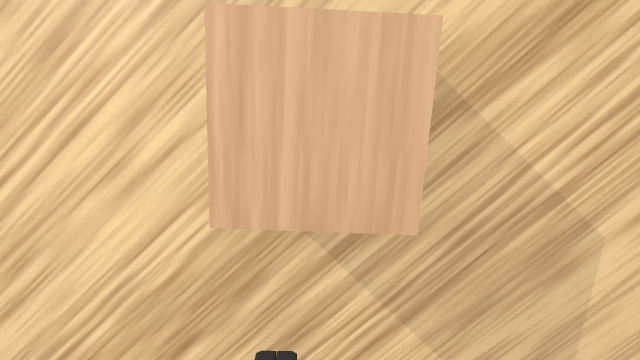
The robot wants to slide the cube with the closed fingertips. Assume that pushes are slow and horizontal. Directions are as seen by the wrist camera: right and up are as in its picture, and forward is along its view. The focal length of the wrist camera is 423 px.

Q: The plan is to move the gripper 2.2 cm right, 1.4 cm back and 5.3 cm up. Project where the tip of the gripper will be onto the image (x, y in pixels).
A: [364, 154]

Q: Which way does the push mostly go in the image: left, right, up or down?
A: up

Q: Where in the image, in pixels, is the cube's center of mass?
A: [317, 114]

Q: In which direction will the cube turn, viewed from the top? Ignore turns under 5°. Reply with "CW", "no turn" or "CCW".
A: CCW
